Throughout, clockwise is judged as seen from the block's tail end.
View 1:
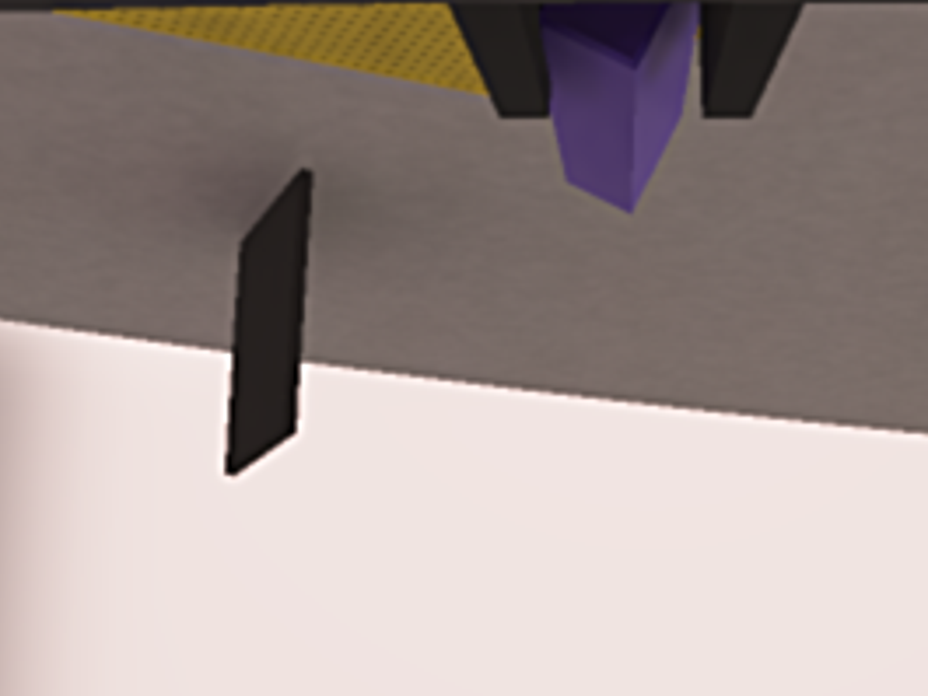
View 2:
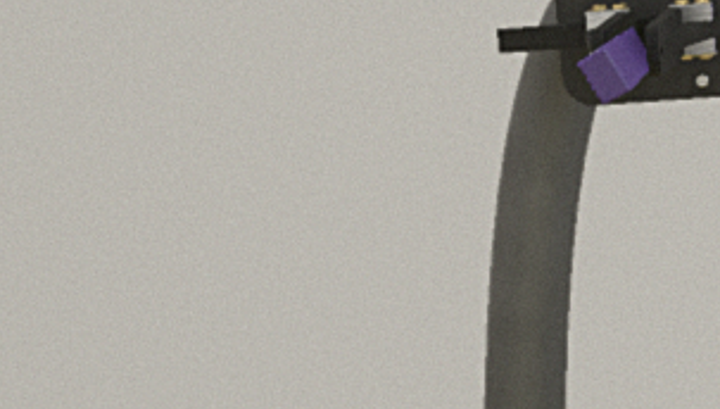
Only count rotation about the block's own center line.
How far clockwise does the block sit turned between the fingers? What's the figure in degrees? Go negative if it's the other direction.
27

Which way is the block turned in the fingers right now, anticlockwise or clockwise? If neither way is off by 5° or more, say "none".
Clockwise
